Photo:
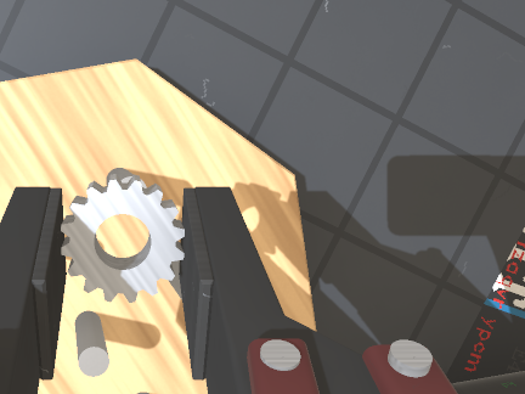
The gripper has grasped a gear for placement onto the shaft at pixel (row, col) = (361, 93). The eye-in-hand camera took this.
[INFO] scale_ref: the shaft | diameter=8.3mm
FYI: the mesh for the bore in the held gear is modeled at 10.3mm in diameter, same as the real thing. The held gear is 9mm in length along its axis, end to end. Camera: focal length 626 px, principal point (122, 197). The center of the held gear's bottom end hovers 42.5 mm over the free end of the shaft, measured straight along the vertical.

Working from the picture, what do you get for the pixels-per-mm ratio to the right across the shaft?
3.8

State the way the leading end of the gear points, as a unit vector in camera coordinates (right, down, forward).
[0.00, -0.15, 0.99]

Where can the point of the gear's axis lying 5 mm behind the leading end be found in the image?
(122, 237)

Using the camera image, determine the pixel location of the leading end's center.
(122, 231)

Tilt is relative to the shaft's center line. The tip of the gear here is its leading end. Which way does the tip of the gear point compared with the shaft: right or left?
Right

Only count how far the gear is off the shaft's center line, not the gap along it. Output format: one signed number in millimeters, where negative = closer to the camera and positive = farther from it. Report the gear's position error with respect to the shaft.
-40.5

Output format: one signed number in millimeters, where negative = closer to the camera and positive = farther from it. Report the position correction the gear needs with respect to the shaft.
40.5

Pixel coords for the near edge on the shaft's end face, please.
(89, 347)

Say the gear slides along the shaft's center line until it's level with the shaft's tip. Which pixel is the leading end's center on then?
(105, 203)

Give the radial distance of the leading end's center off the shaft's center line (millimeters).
42.8
